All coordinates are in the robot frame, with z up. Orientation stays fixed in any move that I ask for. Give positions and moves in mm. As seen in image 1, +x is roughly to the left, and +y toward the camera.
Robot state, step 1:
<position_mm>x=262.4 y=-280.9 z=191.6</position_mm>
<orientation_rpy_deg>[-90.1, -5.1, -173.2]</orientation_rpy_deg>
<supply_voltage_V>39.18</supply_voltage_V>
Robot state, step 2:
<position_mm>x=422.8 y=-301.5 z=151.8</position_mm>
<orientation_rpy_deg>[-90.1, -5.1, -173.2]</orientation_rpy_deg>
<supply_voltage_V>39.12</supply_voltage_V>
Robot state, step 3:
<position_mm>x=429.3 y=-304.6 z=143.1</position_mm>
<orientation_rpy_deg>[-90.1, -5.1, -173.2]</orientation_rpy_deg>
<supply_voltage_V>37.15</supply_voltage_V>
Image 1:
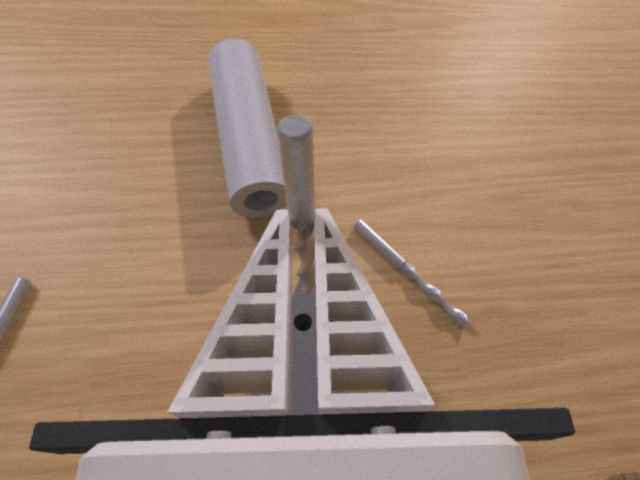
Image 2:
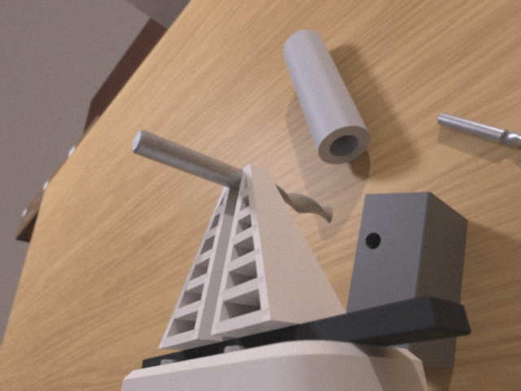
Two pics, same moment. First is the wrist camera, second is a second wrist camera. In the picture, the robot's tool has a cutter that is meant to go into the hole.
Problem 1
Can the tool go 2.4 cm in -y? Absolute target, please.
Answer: x=429.3 y=-328.6 z=143.1
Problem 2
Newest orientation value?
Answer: [-90.1, -5.1, -173.2]
